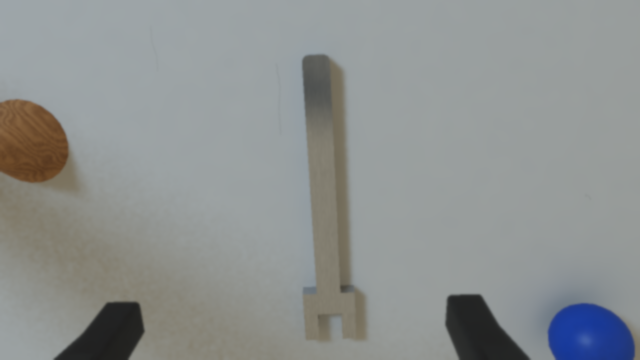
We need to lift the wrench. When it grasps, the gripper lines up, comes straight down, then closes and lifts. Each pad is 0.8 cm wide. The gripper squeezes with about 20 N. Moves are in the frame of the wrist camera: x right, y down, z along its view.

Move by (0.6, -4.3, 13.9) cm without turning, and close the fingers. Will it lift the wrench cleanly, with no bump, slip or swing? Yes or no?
Yes

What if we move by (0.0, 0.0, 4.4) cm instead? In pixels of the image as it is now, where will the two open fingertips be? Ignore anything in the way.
(190, 280) and (411, 275)

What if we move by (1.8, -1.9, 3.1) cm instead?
(231, 231) and (472, 226)
